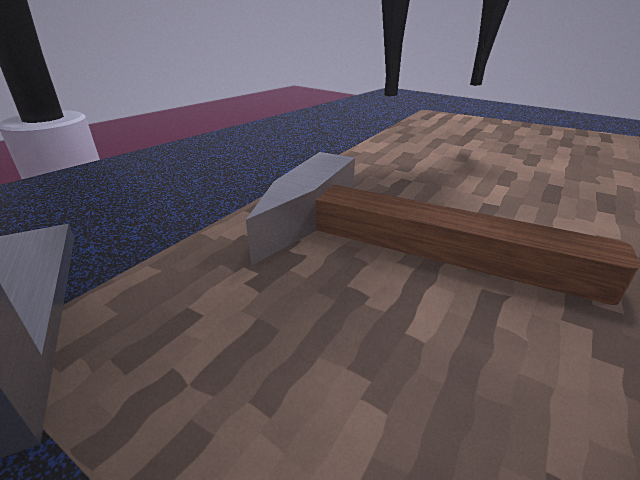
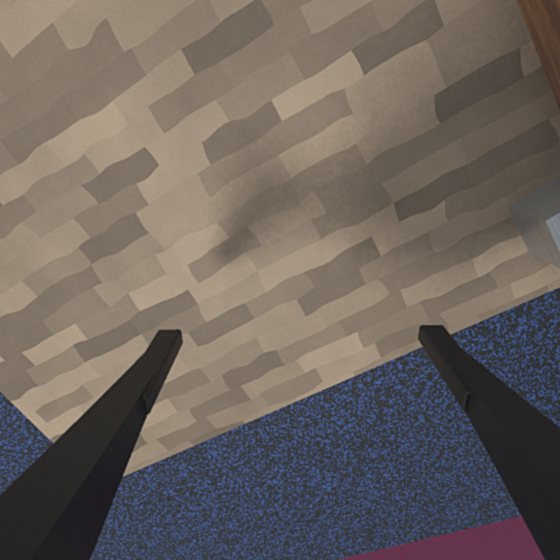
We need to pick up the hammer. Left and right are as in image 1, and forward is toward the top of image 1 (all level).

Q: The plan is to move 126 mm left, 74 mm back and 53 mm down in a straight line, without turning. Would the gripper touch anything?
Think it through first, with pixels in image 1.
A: Path of the gripper's tip: [435, 89] to [301, 172]
Height above the table: 67 mm to 14 mm
Nothing is in the way.
Answer: No.
